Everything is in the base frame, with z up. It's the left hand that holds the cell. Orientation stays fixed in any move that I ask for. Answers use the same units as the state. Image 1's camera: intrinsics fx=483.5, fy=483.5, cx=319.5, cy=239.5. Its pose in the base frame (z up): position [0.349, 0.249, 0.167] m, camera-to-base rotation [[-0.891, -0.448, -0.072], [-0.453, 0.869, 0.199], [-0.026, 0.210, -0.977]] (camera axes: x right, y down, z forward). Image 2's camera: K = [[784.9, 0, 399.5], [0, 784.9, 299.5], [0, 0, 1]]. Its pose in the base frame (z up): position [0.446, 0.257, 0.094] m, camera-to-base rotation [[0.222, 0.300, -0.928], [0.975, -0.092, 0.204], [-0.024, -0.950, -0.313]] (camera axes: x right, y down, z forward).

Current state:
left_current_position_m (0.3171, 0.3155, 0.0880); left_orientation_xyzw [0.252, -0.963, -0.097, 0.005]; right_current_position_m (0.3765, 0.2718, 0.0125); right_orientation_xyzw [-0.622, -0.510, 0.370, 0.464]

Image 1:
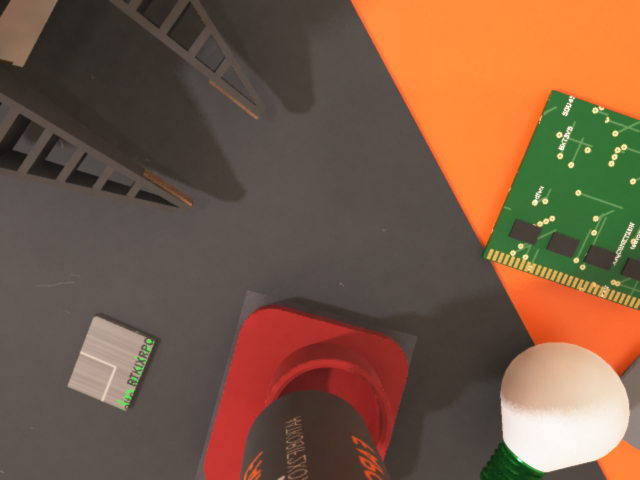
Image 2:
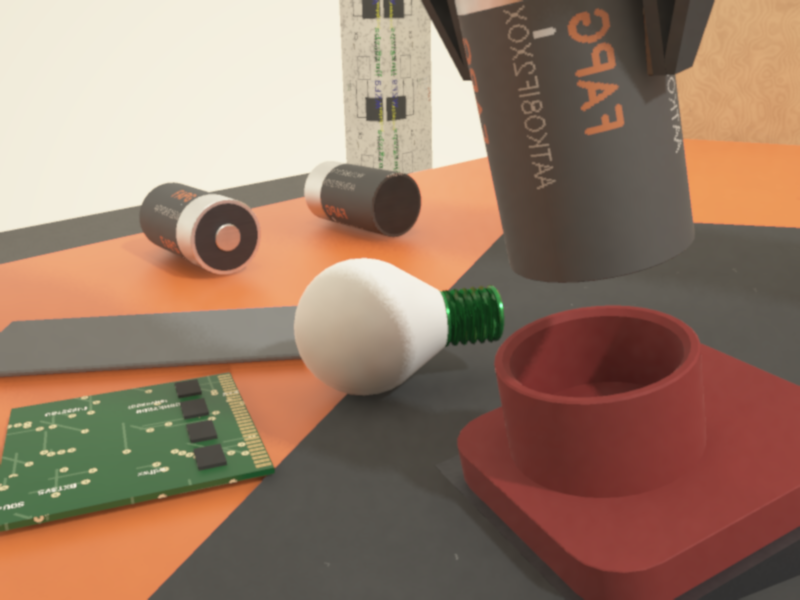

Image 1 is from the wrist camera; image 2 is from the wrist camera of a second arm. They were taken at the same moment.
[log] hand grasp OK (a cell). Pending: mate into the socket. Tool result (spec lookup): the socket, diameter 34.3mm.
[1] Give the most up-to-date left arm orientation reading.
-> [0.252, -0.963, -0.097, 0.005]

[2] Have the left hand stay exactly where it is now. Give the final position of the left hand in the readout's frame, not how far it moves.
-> (0.3171, 0.3155, 0.0880)
